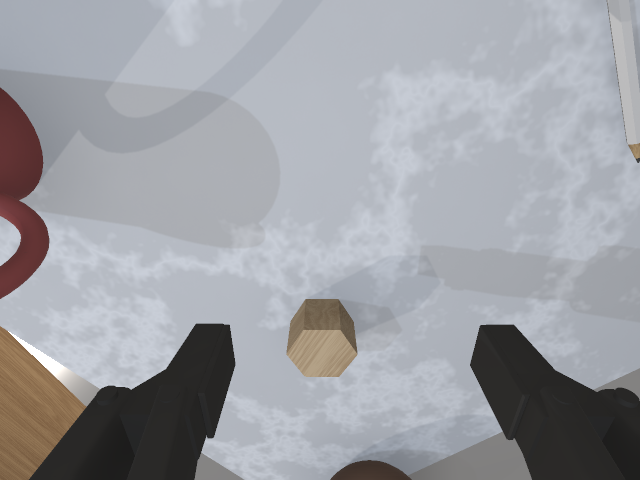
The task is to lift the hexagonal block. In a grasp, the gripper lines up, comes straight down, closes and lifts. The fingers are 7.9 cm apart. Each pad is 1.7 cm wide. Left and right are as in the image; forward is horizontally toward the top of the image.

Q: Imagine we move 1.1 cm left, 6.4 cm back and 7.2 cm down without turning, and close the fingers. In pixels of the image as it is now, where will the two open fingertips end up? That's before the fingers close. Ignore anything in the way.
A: (255, 340) and (387, 340)

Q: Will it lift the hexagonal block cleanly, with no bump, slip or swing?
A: Yes.
